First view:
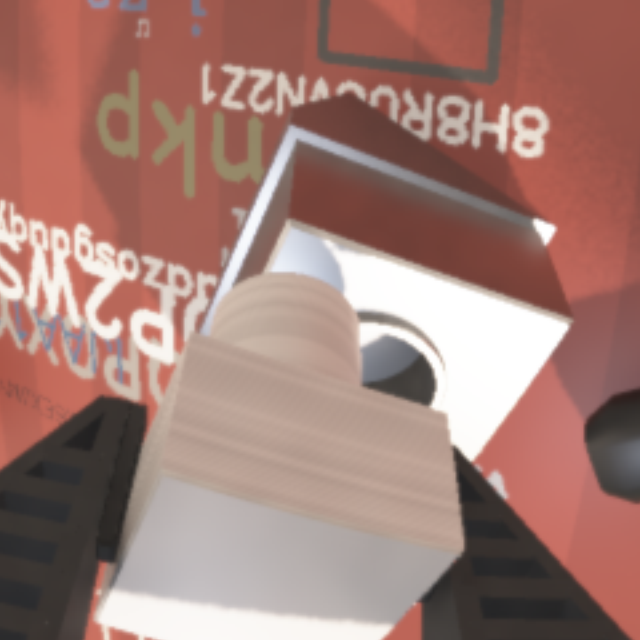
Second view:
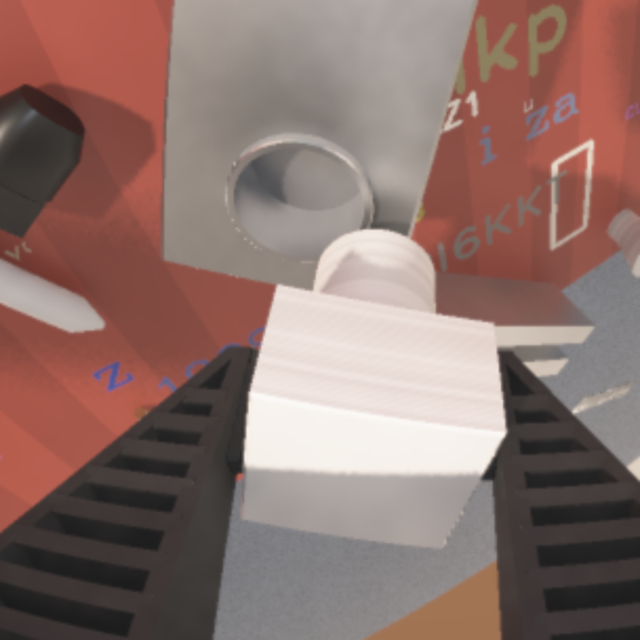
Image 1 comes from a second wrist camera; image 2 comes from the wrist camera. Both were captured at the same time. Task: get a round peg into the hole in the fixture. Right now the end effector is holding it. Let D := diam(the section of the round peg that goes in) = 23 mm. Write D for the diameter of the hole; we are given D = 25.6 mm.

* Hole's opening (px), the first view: (362, 389)
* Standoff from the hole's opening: 2.6 mm
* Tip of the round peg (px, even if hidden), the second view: (376, 270)
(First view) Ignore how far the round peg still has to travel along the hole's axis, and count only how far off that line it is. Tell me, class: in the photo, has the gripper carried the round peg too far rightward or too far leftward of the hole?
It has carried it too far leftward.
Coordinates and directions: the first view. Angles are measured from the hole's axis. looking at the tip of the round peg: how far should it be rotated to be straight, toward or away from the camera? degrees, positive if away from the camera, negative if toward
+2°
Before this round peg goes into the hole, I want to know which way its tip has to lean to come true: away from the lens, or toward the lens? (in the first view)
Away from the lens
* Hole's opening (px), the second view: (298, 206)
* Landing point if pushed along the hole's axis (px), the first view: (287, 313)
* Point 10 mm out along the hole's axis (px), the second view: (289, 238)
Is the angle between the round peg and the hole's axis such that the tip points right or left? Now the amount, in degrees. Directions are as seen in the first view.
0°
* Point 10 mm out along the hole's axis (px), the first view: (363, 429)
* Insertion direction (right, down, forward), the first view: [-0.01, -0.45, 0.90]
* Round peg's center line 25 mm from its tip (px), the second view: (368, 361)
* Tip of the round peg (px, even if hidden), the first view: (286, 323)
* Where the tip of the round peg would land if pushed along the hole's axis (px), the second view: (377, 262)
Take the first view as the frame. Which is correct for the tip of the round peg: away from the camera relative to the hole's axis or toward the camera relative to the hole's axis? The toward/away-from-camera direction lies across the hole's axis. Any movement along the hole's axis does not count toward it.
Toward
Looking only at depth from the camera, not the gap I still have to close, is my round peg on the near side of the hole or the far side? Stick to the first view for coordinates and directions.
It's on the near side.
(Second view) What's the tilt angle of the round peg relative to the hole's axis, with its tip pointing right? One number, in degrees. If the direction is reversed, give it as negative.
0
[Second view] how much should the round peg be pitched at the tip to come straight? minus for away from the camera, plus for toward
+2°
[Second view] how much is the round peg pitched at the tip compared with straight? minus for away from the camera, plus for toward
-2°
